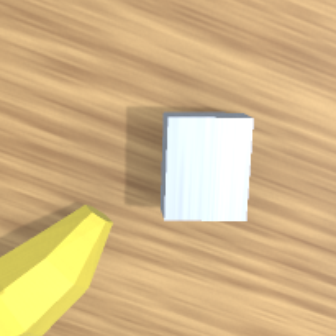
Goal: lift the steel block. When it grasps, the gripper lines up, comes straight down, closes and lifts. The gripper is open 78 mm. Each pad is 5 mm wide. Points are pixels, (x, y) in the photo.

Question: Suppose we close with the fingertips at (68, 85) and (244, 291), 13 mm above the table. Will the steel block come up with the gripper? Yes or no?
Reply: No
